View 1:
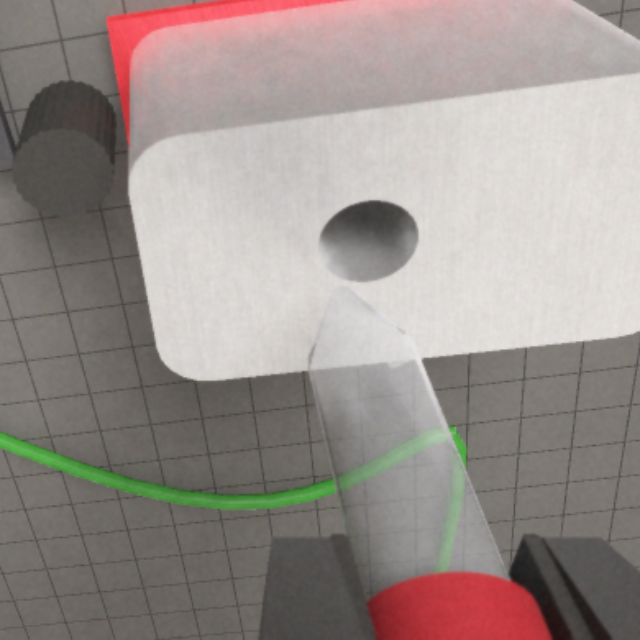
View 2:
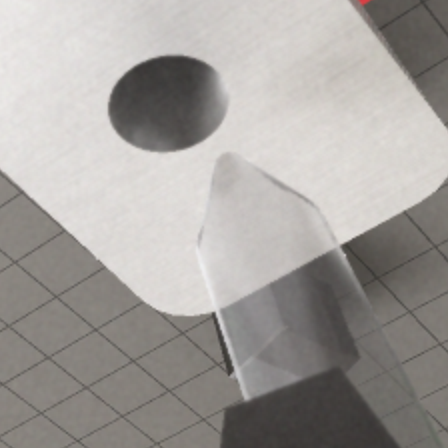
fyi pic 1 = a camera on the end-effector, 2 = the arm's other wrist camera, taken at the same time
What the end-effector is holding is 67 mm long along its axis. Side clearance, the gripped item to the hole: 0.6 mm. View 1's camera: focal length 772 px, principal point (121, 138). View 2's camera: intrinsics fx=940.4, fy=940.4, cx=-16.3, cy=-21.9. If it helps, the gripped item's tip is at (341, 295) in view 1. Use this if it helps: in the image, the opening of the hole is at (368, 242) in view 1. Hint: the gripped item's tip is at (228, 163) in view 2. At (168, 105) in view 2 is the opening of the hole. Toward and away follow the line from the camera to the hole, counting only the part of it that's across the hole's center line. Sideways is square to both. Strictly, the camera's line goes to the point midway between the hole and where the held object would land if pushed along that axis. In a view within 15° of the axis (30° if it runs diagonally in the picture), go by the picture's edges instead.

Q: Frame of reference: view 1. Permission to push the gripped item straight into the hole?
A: Not yet. Tilt the gripped item's tail end 2.2 deg right, pivoting on its tip. Shift the gripped item 7.9 mm right and 1.3 mm closer to the camera. Then slide it straight in.
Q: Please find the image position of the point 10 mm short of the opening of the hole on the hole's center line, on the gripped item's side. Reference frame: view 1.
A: (384, 276)
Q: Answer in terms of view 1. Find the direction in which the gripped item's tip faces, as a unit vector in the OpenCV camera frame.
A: [0.03, -0.50, 0.87]
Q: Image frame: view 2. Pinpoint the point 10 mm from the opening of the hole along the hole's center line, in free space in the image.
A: (180, 148)
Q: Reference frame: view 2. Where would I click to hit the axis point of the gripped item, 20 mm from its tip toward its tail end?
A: (273, 268)
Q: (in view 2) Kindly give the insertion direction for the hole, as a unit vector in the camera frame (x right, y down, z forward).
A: [0.00, -0.48, 0.87]
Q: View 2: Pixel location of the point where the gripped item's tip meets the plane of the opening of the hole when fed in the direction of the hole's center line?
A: (214, 122)
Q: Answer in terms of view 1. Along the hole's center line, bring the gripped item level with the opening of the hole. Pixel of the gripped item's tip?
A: (329, 262)
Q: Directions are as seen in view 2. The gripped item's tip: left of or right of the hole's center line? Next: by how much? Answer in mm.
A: 5.8 mm right
